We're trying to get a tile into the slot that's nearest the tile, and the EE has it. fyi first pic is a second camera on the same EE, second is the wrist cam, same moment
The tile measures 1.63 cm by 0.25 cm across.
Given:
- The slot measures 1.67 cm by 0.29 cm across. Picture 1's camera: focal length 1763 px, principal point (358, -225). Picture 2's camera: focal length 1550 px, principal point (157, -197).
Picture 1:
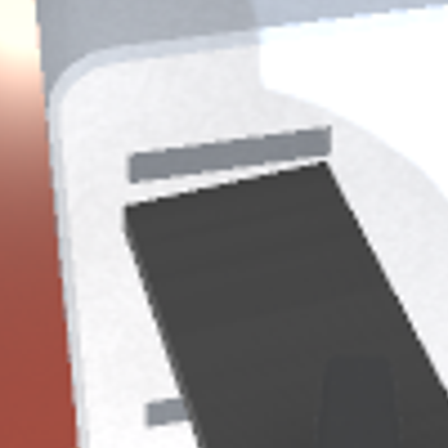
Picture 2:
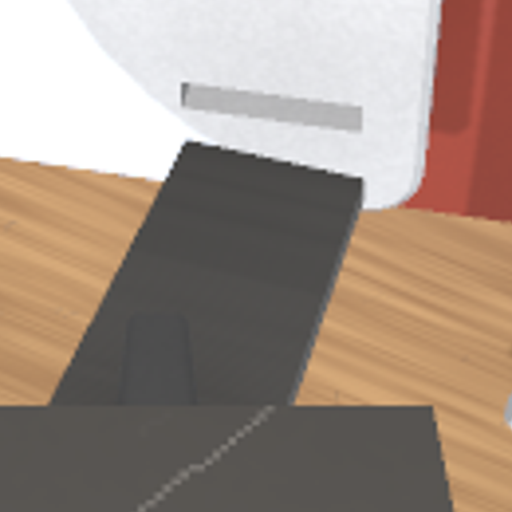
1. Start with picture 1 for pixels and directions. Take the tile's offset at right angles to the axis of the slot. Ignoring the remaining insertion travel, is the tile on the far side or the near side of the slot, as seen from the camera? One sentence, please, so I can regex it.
It is on the near side.

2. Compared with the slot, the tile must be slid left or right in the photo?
Right

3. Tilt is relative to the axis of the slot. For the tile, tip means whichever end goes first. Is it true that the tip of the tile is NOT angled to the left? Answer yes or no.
no
